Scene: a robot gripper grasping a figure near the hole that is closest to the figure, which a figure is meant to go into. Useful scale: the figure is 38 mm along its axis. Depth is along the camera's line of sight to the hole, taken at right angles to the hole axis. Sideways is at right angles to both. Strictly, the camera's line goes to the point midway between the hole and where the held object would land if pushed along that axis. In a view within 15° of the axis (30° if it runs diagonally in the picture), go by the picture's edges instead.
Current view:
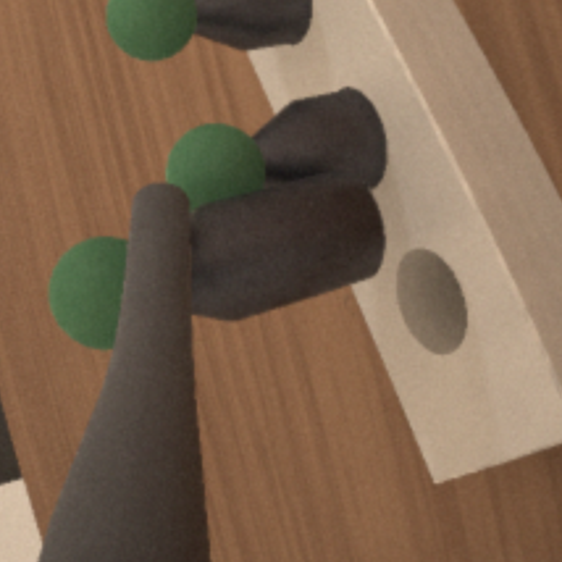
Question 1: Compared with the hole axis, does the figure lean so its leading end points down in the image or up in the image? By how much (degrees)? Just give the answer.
0°

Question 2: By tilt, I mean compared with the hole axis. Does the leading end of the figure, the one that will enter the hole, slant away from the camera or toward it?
toward

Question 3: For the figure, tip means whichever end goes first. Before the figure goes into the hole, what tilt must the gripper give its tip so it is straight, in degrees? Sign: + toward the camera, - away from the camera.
-2°
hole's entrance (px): (430, 302)
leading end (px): (354, 223)
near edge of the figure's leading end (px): (380, 212)
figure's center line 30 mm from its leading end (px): (119, 289)
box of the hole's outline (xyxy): [396, 248, 467, 354]
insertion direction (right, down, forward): [0.91, -0.17, 0.39]
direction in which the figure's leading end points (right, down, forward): [0.92, -0.18, 0.35]
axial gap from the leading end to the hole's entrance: 0.0089 m
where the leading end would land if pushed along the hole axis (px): (412, 206)
